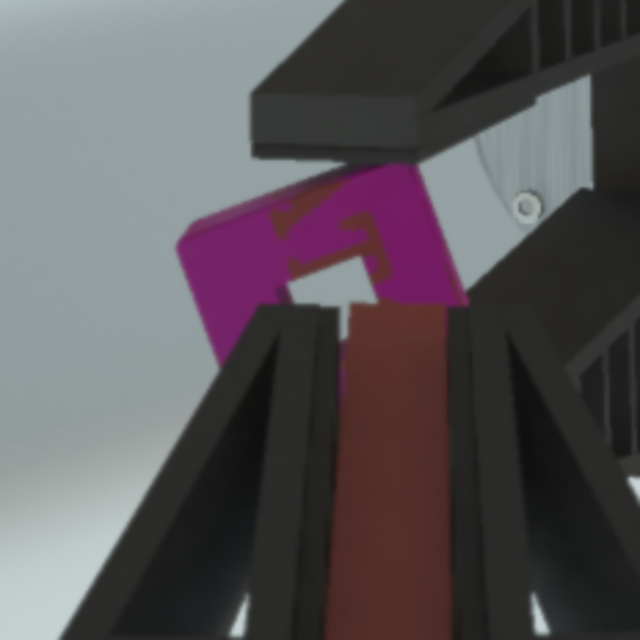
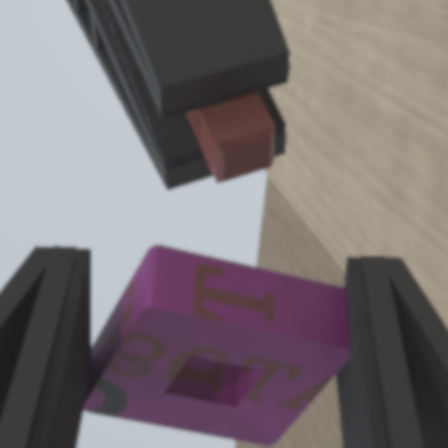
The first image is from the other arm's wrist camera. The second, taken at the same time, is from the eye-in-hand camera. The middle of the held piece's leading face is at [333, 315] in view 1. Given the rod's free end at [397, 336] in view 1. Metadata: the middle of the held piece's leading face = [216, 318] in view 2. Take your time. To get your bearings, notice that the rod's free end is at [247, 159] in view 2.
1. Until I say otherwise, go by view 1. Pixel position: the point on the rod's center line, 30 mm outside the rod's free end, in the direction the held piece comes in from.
[402, 109]

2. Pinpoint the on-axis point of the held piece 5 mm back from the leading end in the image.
[337, 298]

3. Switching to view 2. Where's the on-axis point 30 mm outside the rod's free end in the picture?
[377, 443]

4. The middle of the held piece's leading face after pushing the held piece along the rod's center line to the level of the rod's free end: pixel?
[176, 212]

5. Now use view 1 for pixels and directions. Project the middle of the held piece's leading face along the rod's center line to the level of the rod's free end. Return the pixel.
[323, 429]

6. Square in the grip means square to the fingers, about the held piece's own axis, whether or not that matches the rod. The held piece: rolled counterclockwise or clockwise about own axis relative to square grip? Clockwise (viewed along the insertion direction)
clockwise

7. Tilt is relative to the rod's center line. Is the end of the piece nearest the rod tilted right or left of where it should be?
left

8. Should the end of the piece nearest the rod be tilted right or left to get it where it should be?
right

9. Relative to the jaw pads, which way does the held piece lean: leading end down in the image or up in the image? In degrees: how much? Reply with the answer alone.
0.0 degrees

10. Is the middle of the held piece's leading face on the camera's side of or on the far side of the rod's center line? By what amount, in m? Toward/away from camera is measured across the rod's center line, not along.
0.0079 m to the far side

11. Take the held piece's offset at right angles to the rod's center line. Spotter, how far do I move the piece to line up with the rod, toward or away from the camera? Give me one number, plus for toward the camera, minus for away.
+7.9 mm

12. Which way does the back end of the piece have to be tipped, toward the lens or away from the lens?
Toward the lens

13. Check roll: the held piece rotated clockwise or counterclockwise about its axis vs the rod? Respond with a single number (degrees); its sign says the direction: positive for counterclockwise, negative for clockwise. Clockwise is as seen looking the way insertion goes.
-21.4

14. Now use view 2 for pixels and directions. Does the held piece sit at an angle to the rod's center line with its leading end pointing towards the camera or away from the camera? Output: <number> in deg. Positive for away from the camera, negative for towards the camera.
5.8

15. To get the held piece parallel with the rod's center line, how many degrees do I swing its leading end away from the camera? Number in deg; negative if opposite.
-5.8

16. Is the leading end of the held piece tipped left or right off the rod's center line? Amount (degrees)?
20.8 degrees right

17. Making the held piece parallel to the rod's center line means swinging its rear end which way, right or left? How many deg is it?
20.8 degrees right
